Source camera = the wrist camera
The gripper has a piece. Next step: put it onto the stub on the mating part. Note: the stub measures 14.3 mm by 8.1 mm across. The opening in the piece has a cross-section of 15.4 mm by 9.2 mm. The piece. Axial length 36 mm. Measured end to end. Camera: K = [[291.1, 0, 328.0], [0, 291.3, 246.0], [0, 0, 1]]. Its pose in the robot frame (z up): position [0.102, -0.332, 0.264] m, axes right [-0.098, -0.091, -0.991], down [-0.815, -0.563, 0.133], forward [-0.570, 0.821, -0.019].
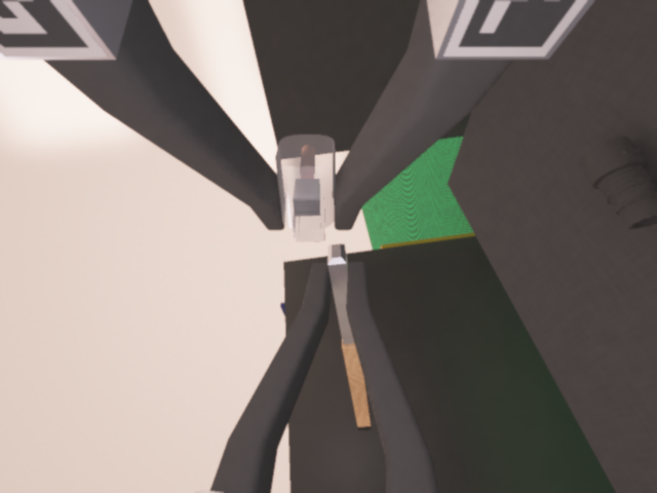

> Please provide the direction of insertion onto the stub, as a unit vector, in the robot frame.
[-1.00, 0.01, -0.05]
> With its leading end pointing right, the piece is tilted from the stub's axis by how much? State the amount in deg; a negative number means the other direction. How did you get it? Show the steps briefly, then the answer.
Leading end at (310, 228)
30 mm back along its center line: (306, 164)
If it were straight, that would be at (295, 162)
The difference has a component of 10.7 px right
At about 2.65 px/mm, that's 10.7 / 2.65 = 4.0 mm
Its back end leans asin(4.0 / 30) = 8° that way, so its leading end points left
Final answer: -8
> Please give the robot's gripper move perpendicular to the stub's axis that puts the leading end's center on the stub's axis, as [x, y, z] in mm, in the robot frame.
[0.4, -3.7, -9.7]
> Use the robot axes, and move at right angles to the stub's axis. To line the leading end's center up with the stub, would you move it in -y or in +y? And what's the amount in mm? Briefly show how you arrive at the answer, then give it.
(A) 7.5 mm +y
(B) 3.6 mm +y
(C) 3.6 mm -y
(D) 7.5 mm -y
Move right ≈ 9.6 mm, along [0.05, 0.03, -1.00]
Move away from the camera ≈ -3.9 mm, along [0.01, 1.00, 0.03]
y: 9.6 × 0.03 + -3.9 × 1.0 = -3.6 mm
Final answer: C
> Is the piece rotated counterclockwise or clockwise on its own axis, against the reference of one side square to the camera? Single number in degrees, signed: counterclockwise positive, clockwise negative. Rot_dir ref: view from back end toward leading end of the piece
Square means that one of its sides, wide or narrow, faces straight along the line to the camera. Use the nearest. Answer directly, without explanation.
-3
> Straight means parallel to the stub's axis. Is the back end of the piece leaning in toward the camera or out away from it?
toward
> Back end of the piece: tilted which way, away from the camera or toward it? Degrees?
Toward the camera, 5°
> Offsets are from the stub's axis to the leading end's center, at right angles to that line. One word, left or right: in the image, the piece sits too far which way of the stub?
left
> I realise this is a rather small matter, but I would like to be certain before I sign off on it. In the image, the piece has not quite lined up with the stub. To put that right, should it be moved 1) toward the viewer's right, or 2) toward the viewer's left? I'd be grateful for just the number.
1
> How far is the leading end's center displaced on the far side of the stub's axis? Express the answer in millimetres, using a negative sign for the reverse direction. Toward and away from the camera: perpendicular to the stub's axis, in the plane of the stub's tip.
3.9
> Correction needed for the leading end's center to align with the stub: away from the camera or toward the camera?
toward
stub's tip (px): (336, 250)
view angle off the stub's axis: 53 deg
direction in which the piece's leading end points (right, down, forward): [0.00, 0.77, 0.64]
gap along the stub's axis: 11.7 mm
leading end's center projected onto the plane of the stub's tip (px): (314, 249)
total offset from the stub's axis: 10.3 mm
